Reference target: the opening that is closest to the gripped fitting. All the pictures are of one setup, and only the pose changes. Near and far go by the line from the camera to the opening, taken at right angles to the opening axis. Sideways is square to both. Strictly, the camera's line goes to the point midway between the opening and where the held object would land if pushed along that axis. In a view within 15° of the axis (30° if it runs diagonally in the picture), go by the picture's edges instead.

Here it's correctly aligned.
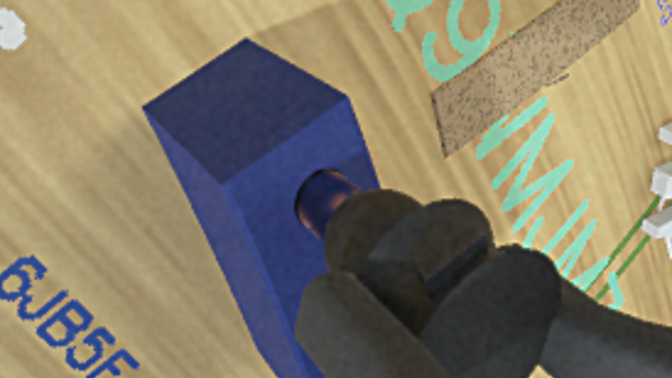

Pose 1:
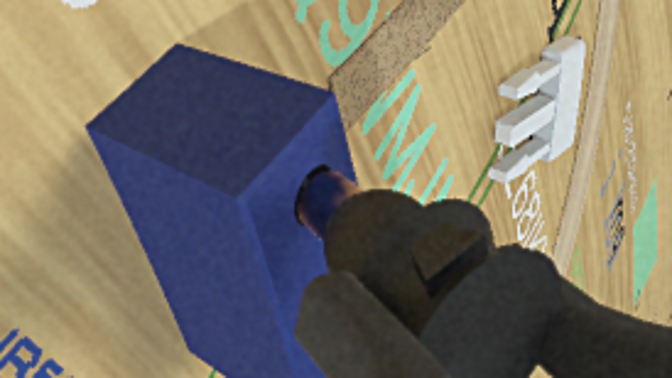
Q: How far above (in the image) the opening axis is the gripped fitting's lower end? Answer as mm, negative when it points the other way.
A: 0.0
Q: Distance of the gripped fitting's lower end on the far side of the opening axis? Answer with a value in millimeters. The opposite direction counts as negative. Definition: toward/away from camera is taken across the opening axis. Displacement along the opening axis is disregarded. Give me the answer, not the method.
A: 0.0

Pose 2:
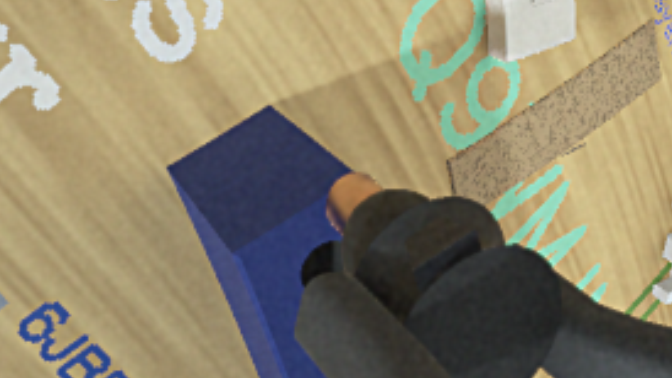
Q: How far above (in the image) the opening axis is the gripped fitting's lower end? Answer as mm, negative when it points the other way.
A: 9.5

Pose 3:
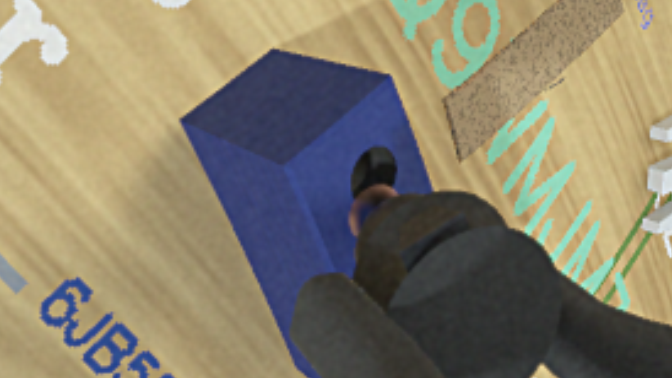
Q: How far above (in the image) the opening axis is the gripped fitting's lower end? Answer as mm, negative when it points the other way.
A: -4.7

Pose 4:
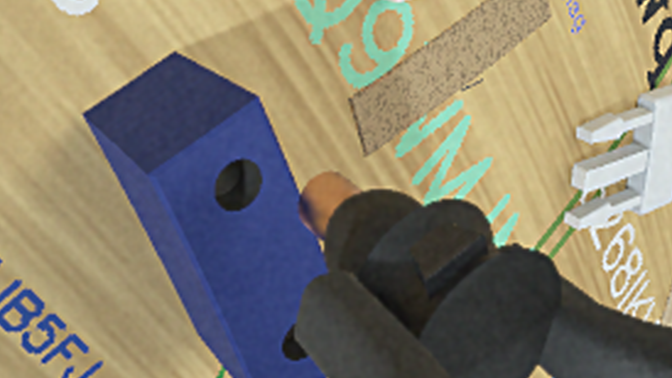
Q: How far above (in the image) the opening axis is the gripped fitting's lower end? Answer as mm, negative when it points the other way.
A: 5.8

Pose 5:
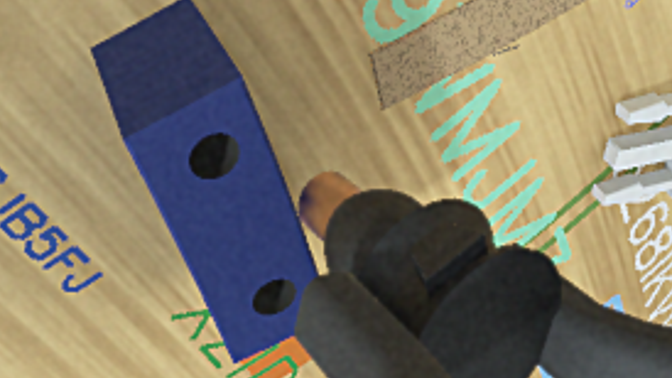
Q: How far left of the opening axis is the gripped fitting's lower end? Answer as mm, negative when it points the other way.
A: -11.6
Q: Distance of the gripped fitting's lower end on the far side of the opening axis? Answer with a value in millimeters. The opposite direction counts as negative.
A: -1.9
